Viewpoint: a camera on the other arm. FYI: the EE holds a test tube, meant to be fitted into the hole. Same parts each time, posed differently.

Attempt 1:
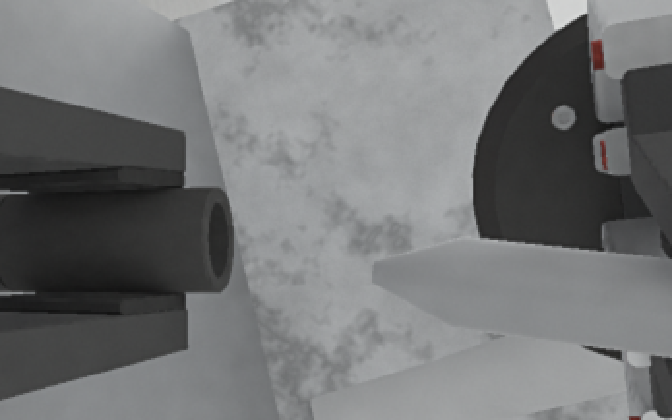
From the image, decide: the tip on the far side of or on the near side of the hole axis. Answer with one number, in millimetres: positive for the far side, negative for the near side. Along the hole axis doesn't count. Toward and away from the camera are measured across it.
-28
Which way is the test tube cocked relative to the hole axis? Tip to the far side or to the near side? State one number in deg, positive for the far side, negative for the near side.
-2
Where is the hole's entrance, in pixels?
(220, 239)

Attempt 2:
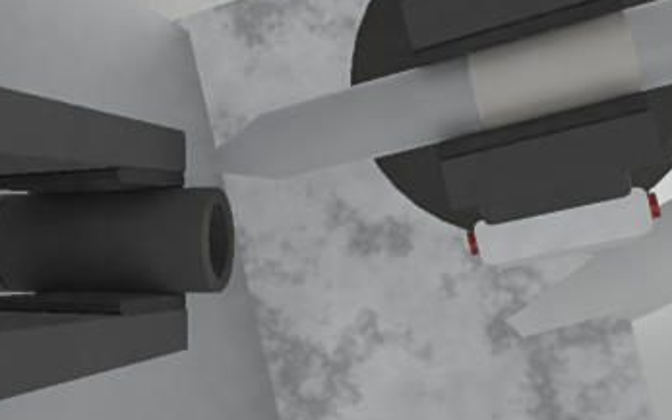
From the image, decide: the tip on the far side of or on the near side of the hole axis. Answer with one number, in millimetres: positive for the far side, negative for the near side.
-5
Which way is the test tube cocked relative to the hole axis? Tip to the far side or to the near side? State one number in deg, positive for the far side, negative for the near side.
0
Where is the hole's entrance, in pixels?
(220, 239)

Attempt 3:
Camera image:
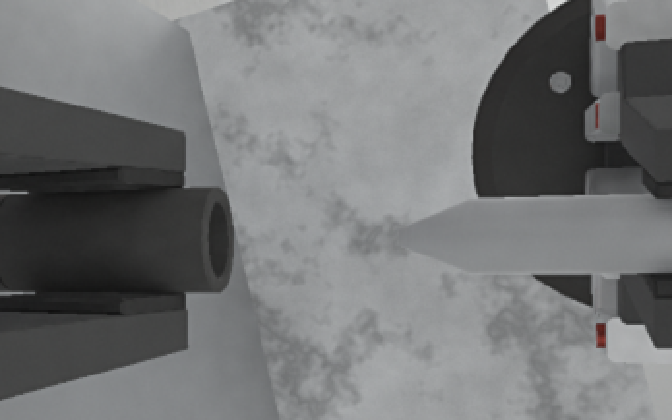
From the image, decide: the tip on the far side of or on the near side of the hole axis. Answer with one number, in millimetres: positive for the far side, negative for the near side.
0
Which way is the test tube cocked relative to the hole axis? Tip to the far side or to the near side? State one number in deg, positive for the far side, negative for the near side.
0
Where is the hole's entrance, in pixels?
(220, 239)

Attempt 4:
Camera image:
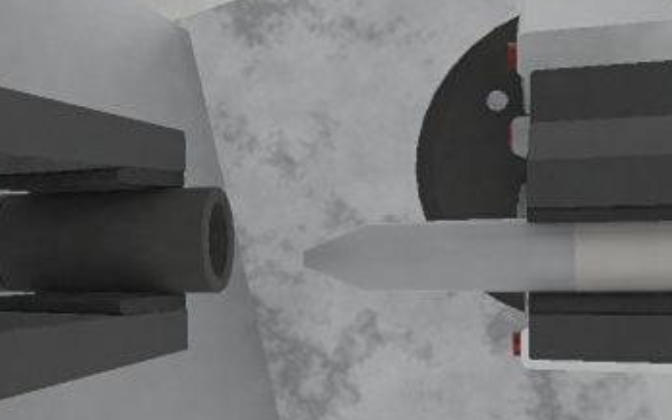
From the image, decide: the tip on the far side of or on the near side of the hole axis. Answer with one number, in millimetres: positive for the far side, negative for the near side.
6
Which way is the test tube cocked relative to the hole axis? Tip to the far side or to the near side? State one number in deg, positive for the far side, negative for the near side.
-2
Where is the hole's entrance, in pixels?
(220, 239)

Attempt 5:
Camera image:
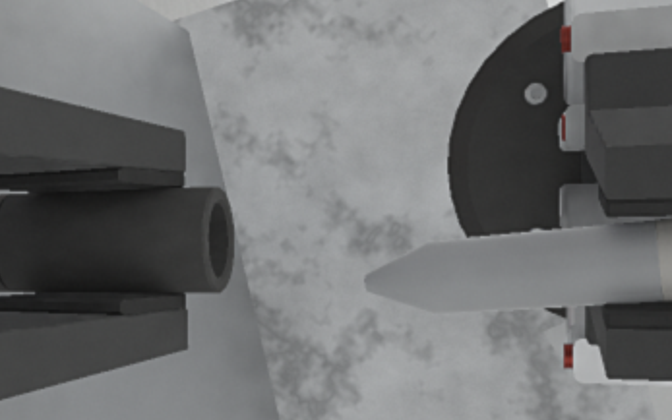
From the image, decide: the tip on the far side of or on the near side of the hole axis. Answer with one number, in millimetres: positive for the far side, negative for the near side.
1
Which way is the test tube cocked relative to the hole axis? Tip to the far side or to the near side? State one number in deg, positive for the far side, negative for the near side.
6
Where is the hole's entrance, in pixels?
(220, 239)
